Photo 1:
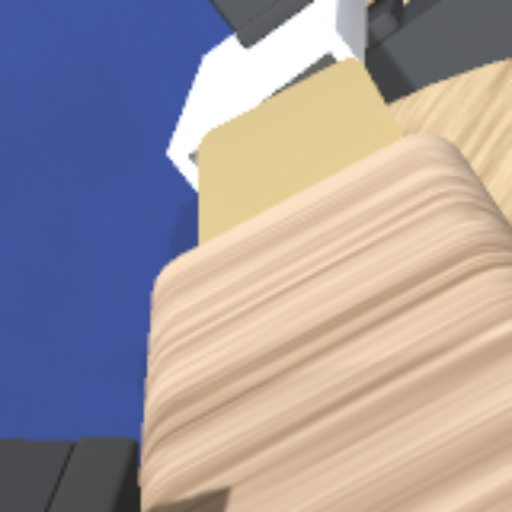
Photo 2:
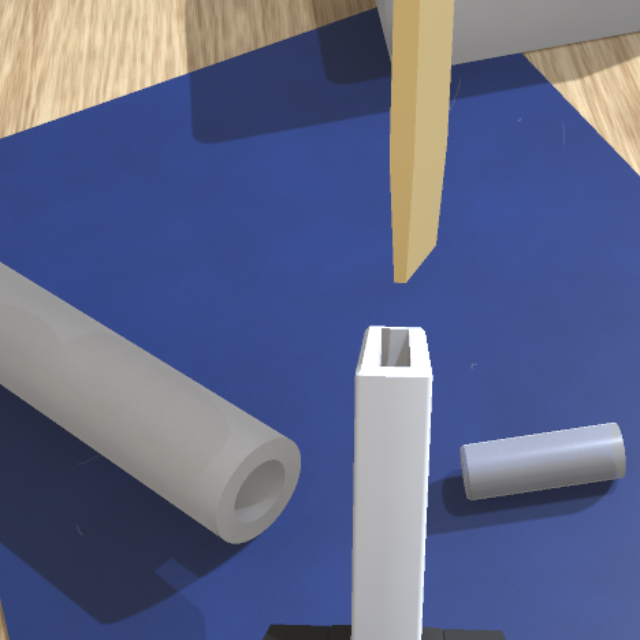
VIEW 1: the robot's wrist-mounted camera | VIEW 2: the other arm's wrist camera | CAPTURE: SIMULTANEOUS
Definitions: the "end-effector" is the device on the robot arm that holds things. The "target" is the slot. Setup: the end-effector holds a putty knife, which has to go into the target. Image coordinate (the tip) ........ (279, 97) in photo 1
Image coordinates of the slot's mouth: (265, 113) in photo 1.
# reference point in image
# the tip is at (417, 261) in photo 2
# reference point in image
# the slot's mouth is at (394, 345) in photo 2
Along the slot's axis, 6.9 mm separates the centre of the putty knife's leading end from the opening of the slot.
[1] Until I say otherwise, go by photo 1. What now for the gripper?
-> Tilt the putty knife's rear end 5° to the left and 4° toward the bottom of the picture, pivoting on its tip. Twist it 10° anticlockwise, as seen from its rear end. Shift the putty knife 0.17 cm to the left and 0.31 cm toward the bottom of the picture. Then push it straight in.
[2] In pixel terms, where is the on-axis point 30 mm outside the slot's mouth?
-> (248, 192)
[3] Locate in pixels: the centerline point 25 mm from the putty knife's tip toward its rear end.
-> (291, 143)
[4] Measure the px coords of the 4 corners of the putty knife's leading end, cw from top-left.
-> (206, 131), (348, 56), (352, 63), (210, 138)
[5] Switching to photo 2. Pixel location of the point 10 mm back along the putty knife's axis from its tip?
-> (422, 118)
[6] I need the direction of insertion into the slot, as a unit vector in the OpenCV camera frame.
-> [-0.03, 0.95, 0.32]
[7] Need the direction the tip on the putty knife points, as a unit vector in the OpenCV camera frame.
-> [-0.04, 0.91, 0.42]
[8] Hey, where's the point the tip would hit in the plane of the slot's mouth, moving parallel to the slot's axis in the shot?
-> (413, 353)
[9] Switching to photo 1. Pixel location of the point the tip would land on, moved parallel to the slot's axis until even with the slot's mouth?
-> (282, 81)
